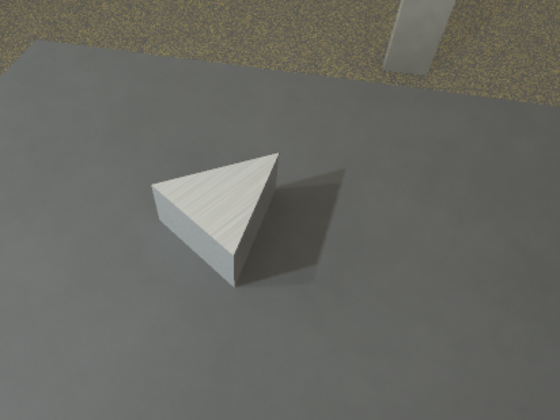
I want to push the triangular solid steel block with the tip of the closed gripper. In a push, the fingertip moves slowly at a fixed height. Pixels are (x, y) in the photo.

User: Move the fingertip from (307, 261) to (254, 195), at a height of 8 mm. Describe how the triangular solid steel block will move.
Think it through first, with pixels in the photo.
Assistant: In the photo, it goes mostly up.
The center of mass is at (222, 212). Projected to the push's height, it's at (223, 220).
The push's line passes right of the center of mass.
Pushing up, right of the center of mass, turns it counterclockwise.
Answer: It slides, and turns counterclockwise by about 30° (seen from above).
